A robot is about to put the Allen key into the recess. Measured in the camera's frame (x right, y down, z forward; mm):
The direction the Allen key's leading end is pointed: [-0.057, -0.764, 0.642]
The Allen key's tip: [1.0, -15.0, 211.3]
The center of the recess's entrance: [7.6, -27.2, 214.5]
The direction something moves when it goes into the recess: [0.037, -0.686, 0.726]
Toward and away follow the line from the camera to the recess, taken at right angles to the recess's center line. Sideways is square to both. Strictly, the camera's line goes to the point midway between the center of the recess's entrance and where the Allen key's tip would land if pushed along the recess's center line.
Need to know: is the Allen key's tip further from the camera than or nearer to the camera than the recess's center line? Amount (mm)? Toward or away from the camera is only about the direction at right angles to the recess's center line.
further, 6.8 mm
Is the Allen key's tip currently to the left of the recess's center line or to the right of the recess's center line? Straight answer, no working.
left
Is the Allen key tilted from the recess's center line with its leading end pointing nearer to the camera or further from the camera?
nearer
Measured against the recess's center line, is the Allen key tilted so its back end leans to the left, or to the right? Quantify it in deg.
right, 5 deg
